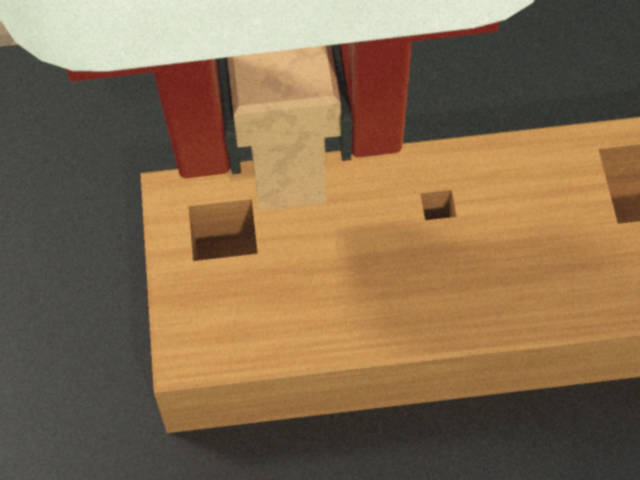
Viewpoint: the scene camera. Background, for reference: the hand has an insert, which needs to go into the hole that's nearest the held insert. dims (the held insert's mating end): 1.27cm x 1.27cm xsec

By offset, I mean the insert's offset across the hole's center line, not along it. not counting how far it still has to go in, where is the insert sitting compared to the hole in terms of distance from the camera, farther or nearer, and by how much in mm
nearer, 2.3 mm
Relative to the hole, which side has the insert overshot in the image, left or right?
Right
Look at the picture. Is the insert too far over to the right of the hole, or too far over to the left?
right
